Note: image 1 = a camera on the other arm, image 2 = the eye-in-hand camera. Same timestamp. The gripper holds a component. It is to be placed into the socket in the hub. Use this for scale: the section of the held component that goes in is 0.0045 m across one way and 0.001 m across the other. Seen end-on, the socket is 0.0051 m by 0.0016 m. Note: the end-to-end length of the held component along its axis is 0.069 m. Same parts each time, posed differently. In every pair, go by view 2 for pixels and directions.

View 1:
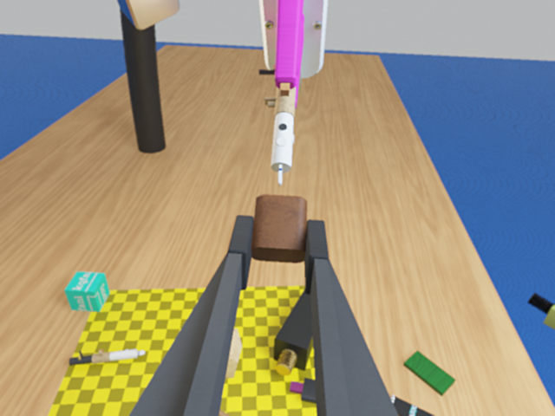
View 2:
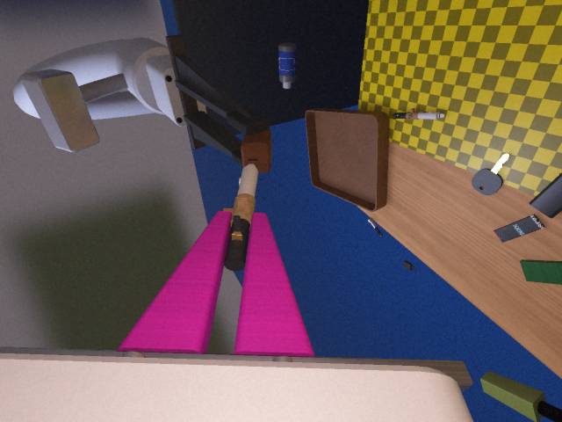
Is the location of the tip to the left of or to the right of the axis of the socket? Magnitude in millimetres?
0 mm
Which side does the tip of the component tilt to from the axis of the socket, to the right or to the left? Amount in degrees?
0 degrees
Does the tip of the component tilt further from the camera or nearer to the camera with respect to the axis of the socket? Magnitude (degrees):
0 degrees
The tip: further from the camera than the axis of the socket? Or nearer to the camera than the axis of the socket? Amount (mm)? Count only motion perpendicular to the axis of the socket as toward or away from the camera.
1 mm nearer
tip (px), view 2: (251, 164)

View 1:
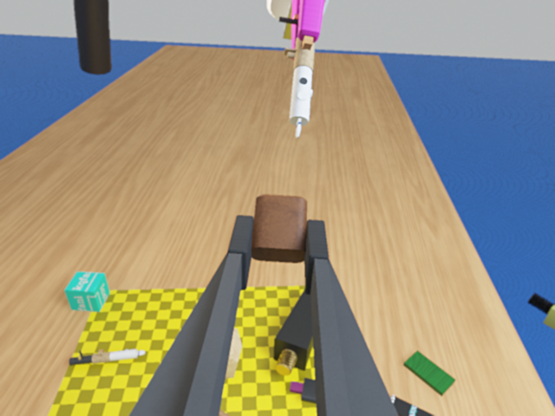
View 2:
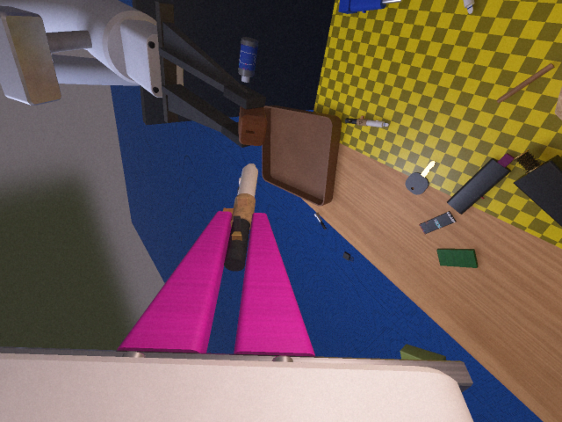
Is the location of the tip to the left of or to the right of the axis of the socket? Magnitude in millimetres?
1 mm left
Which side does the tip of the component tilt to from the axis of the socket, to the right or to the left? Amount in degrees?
8 degrees right
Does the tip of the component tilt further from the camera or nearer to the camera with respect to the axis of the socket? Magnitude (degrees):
0 degrees
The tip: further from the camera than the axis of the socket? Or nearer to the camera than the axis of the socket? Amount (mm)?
4 mm further
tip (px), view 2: (251, 163)

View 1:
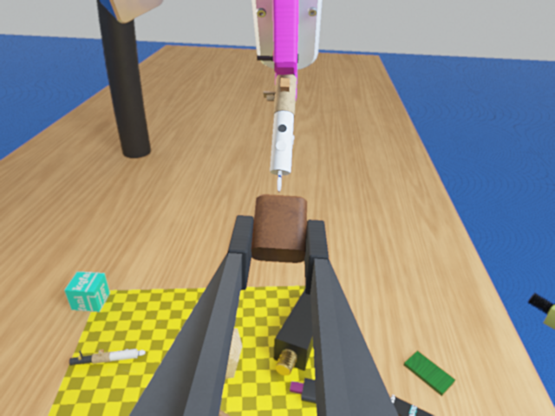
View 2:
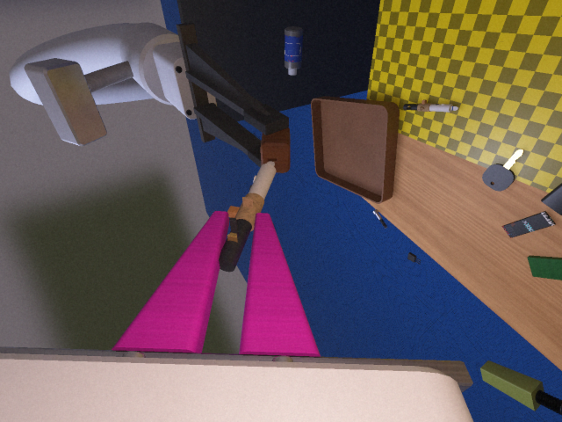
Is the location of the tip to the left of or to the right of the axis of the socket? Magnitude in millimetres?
0 mm
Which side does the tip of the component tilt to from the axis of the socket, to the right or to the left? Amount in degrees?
12 degrees right
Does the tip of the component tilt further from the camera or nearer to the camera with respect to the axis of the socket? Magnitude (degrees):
1 degree nearer
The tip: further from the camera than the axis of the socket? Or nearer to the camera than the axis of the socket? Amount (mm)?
2 mm nearer
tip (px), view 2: (271, 161)

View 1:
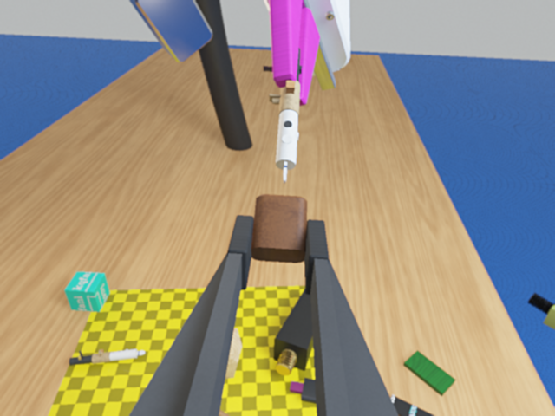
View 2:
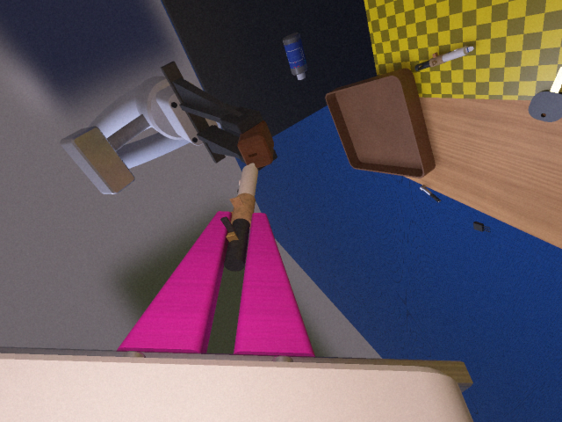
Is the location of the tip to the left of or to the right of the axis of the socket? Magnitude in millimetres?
0 mm
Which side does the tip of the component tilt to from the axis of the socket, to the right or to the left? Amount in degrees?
0 degrees
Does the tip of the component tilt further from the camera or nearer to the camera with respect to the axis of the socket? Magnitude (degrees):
0 degrees
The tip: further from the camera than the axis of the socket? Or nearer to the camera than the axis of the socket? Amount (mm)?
0 mm
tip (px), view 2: (251, 163)

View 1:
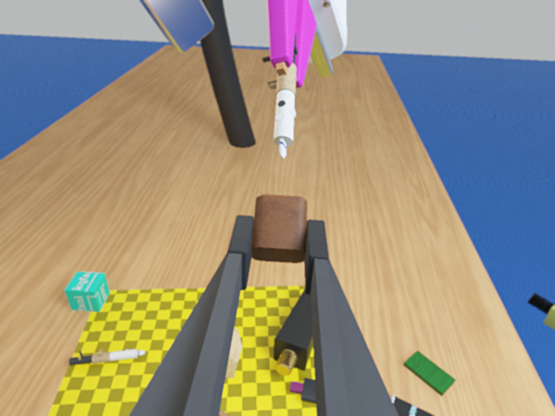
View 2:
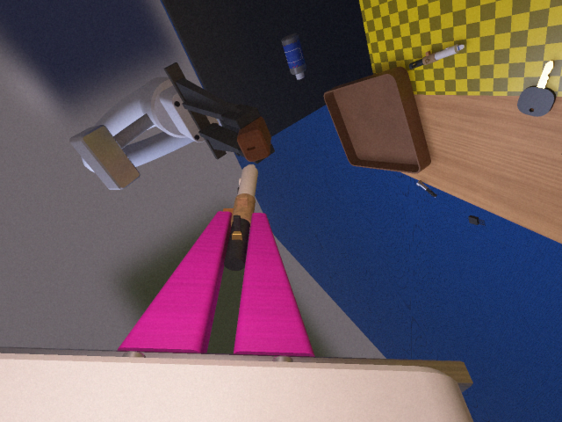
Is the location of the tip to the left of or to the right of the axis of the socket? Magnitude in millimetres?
2 mm right
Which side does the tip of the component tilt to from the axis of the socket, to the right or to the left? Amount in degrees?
0 degrees
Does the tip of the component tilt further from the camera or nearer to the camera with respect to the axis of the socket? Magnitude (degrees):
1 degree further
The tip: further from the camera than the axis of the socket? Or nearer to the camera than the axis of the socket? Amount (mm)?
3 mm nearer
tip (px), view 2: (251, 164)

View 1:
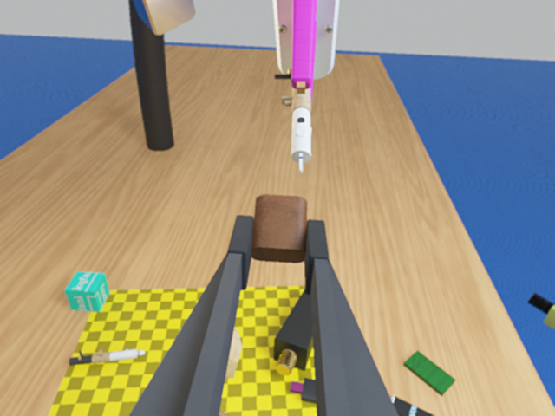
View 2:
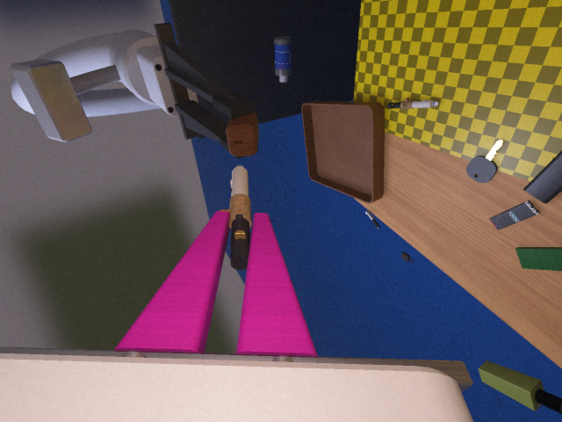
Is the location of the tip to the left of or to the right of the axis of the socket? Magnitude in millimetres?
4 mm right
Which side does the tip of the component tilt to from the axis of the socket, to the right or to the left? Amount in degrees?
7 degrees left
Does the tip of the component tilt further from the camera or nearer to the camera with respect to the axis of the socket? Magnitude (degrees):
4 degrees further
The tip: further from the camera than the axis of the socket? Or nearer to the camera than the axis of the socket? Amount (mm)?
6 mm further
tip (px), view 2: (239, 165)
